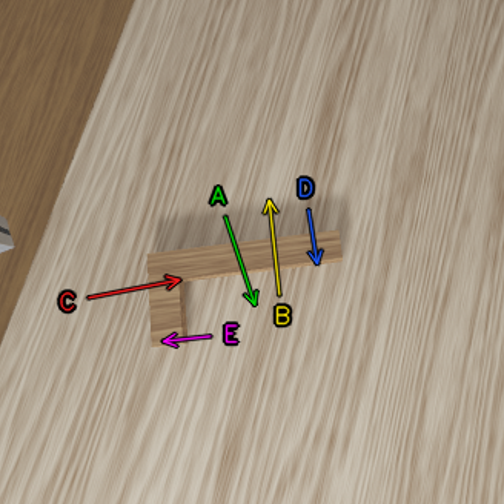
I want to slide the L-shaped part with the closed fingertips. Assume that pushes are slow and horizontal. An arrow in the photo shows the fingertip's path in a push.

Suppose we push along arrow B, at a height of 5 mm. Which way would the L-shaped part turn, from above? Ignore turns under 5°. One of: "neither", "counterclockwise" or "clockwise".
counterclockwise
